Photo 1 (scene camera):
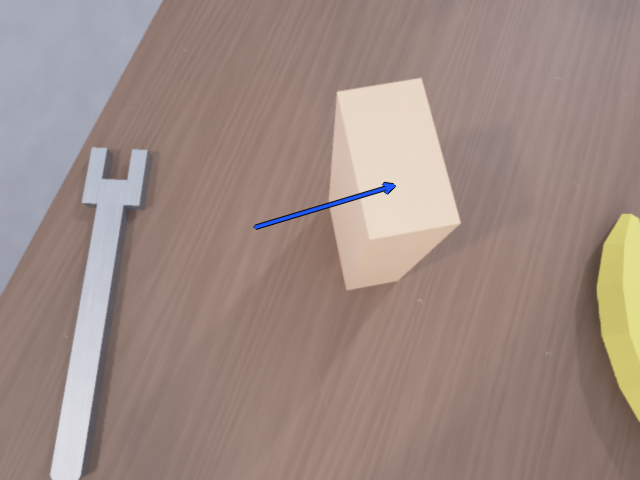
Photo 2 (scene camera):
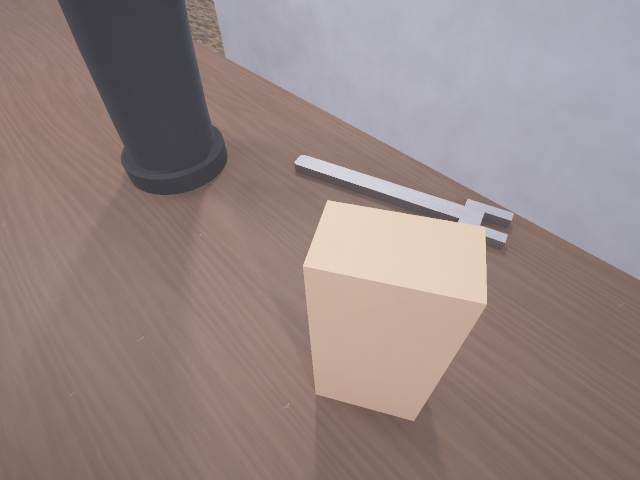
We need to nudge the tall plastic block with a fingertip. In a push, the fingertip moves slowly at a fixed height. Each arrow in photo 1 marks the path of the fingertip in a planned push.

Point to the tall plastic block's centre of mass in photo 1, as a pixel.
[374, 209]
